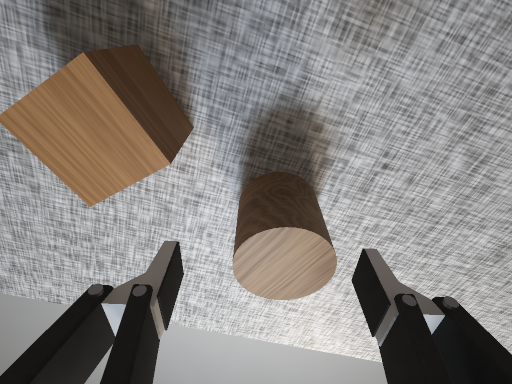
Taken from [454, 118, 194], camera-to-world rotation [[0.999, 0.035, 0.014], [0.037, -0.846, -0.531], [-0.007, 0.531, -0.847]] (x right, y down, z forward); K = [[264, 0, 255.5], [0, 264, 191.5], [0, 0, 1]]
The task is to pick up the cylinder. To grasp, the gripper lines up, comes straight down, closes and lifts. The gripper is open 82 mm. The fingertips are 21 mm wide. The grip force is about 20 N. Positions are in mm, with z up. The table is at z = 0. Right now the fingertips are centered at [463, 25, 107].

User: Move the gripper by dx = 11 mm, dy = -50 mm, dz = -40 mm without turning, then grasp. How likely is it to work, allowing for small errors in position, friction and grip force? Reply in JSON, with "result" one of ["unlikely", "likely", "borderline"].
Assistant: {"result": "likely"}

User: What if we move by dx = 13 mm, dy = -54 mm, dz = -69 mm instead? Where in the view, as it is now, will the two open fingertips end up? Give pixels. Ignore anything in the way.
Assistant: [226, 242] and [329, 246]

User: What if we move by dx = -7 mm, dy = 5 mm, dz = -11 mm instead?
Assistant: [171, 234] and [337, 241]
